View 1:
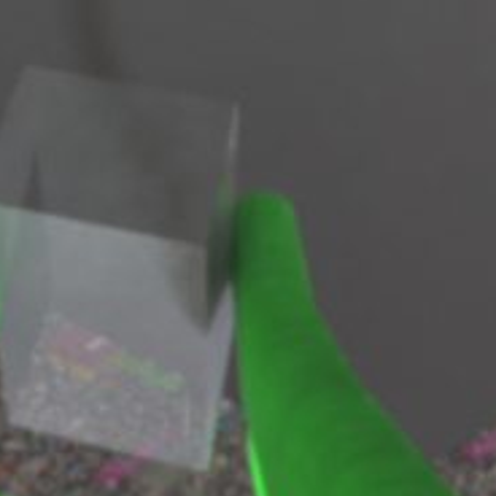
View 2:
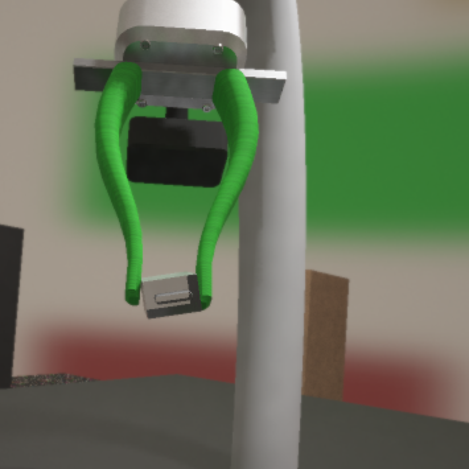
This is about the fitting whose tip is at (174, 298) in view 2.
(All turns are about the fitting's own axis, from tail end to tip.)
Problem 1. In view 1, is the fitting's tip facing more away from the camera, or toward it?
Away
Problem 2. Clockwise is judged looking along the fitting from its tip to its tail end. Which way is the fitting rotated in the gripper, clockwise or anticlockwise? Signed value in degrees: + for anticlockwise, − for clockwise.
13
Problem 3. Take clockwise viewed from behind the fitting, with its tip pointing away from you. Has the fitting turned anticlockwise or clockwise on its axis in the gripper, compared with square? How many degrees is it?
13 degrees clockwise
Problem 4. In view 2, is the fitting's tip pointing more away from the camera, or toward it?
Toward
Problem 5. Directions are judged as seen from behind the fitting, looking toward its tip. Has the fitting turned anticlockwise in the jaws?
No
